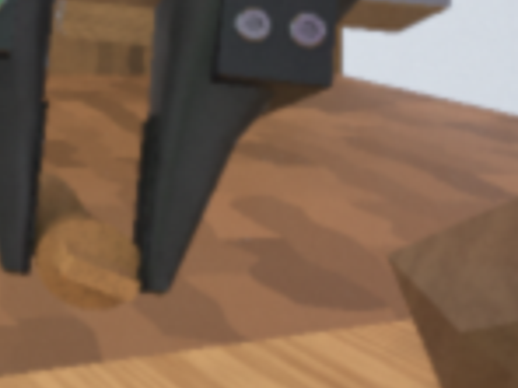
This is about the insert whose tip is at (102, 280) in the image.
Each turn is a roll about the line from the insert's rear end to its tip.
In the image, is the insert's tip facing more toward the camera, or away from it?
toward
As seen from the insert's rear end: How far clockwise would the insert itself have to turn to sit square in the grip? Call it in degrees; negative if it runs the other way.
16
